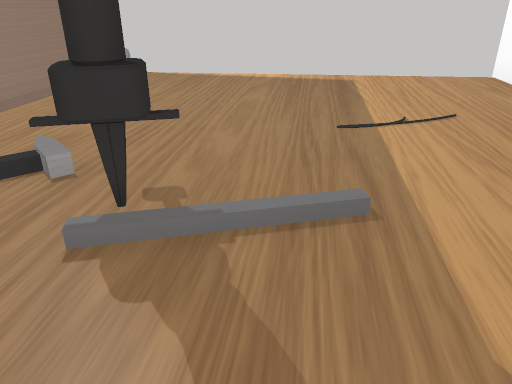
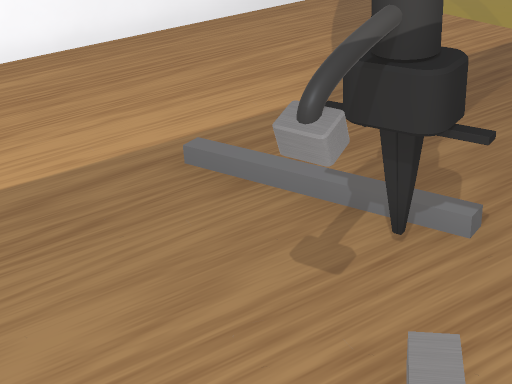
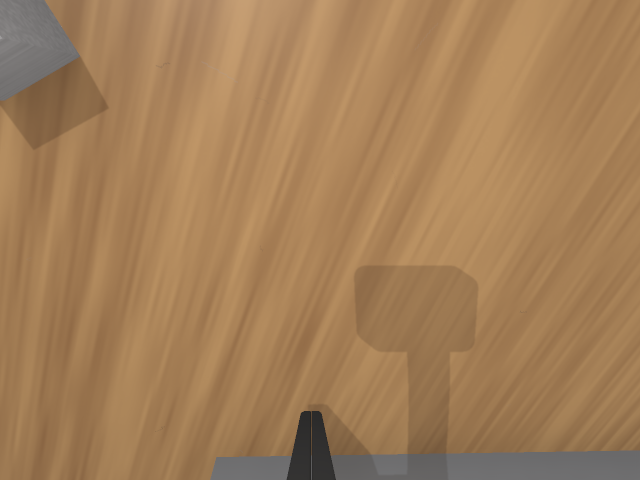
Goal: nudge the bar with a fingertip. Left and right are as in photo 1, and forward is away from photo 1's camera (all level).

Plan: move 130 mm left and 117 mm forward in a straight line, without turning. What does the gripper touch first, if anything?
The hammer
